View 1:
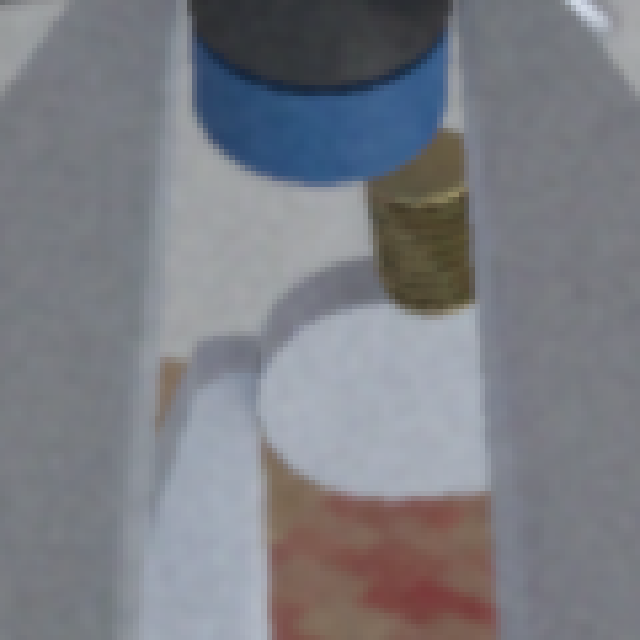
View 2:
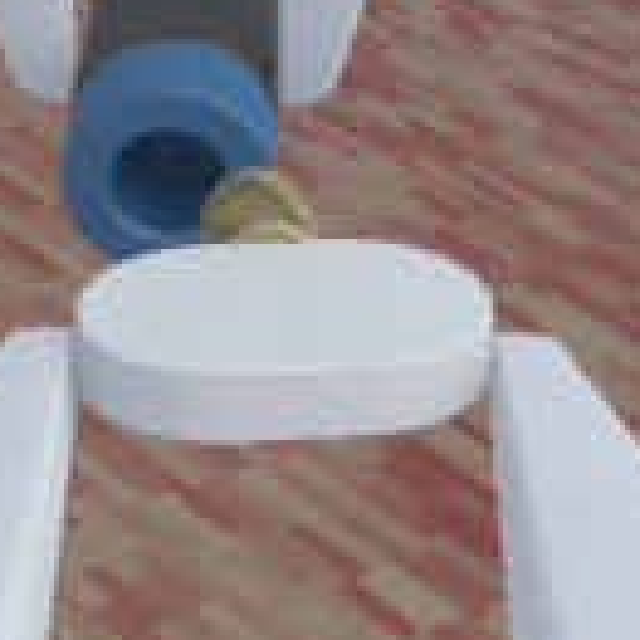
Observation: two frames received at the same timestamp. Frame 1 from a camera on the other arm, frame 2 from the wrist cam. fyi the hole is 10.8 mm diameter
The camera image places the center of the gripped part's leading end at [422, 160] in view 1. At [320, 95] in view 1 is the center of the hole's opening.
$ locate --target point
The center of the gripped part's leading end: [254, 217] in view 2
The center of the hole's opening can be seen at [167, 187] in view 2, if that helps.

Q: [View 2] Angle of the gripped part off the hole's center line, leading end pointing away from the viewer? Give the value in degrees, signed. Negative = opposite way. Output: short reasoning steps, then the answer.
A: If it were straight, the gripped part would be seen about 32° from end-on
It's seen about 24° from end-on
Its tail end leans 32 - 24 = 8° toward the viewer, so its leading end points away from the viewer
Answer: 8
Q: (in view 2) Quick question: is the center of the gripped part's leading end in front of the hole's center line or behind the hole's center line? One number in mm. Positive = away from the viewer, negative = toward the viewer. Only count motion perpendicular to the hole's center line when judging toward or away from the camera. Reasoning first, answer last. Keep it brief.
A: View 2: leading end at [254, 217], hole at [167, 187]
View 1: leading end at [422, 160], hole at [320, 95]
Let g be the gap along the axis, d the offset away from view 2's camera, and s the offset to the right in view 2
s ≈ 8.1 mm
In view 2 it looks 1.8 mm out along the axis: 0.52 g + 0.86 d - 0.04 s = 1.8
In view 1 it looks 5.2 mm out along the axis: 0.71 g - 0.7 d - 0.05 s = 5.2
Solving: g = 6.5 mm, d = -1.4 mm
Answer: -1.4
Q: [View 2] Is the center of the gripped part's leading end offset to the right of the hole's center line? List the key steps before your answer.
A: Leading end at [254, 217], hole at [167, 187]
Gap along the axis ≈ 6.5 mm
Pushed straight in, it lands at [256, 180]
Its miss has a component of 87.9 px to the right
Scale that way ≈ 10.8 px/mm
Offset = 87.9 / 10.8 = 8.1 mm
Answer: Yes
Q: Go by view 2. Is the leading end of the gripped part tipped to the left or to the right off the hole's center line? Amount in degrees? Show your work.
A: Leading end at [254, 217]
30 mm back along its center line: [293, 371]
If it were straight, that would be at [247, 419]
The difference has a component of 41.5 px to the right
At about 12.87 px/mm, that's 41.5 / 12.87 = 3.2 mm
Its tail end leans asin(3.2 / 30) = 6° that way, so its leading end points to the left
Answer: Left, 6°
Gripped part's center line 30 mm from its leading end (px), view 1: [454, 428]
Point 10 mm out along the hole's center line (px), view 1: [320, 182]
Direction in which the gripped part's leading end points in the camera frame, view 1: [-0.12, -0.83, -0.54]
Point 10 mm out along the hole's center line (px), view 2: [161, 245]
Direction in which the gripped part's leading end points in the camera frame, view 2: [-0.11, -0.47, 0.87]
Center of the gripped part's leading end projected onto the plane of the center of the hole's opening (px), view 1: [424, 103]
